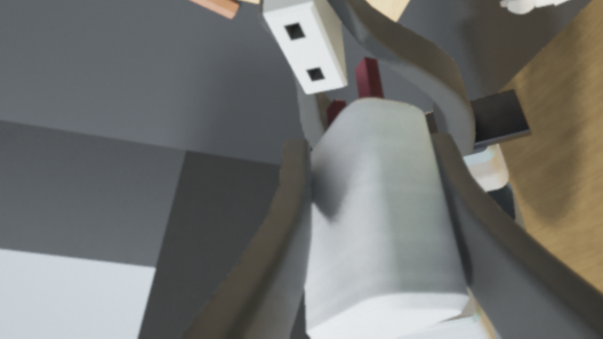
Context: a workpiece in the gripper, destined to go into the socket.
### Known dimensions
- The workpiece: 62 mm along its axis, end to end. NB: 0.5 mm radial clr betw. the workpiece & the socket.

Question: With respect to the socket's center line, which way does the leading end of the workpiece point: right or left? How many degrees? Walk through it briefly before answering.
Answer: Leading end at [349, 84]
50 mm back along its center line: [374, 268]
If it were straight, that would be at [370, 266]
The difference has a component of 3.7 px right
At about 4.47 px/mm, that's 3.7 / 4.47 = 0.8 mm
Its back end leans asin(0.8 / 50) = 1° that way, so its leading end points left
Answer: Left, 1°
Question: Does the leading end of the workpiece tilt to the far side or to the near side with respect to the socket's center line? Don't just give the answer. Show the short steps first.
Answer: If it were straight, the workpiece would be seen about 54° from end-on
It's seen about 56° from end-on
Its back end leans 56 - 54 = 2° to the far side, so its leading end points to the near side
Answer: Near side
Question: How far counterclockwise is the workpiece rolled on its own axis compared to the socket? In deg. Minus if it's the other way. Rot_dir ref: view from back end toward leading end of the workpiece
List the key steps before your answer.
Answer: Across its leading end, its midline runs from [343, 83] to [356, 85]
Matched to the socket, that would run from [343, 86] to [356, 83]
So it's rolled about 37° clockwise
Answer: -37
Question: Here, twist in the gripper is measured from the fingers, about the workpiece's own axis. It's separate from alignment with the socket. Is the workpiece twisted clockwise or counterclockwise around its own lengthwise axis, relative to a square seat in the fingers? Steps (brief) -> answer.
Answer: Across its leading end, its midline runs from [343, 83] to [356, 85]
Square in the fingers, that would run from [343, 85] to [356, 84]
So it's rolled about 23° clockwise
Answer: Clockwise
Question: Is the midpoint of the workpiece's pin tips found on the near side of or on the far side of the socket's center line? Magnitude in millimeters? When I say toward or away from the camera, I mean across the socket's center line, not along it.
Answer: Far side, 1.4 mm
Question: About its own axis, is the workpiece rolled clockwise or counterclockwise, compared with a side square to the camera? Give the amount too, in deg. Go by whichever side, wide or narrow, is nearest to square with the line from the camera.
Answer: Clockwise, 28°
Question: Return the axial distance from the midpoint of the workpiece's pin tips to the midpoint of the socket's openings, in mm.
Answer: 11.9 mm
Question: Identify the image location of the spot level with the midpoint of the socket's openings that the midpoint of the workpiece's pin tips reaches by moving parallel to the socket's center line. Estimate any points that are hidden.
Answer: [346, 54]
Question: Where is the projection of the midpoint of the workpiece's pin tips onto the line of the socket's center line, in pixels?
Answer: [307, 85]
